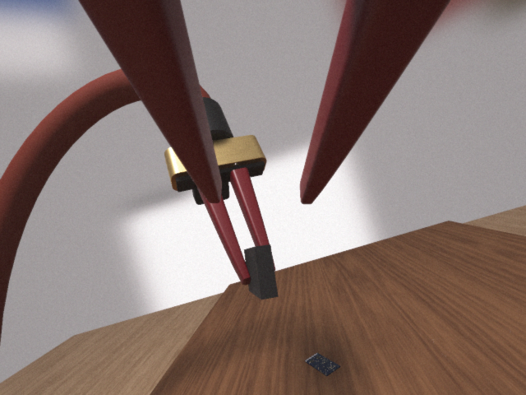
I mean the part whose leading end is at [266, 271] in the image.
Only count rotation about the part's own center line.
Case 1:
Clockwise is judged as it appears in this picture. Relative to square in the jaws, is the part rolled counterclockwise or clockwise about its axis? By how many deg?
clockwise, 8°

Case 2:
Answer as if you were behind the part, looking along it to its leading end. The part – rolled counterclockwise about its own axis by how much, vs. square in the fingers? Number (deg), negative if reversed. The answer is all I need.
+8

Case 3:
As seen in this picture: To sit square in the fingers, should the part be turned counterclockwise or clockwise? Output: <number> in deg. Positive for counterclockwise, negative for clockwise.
+8
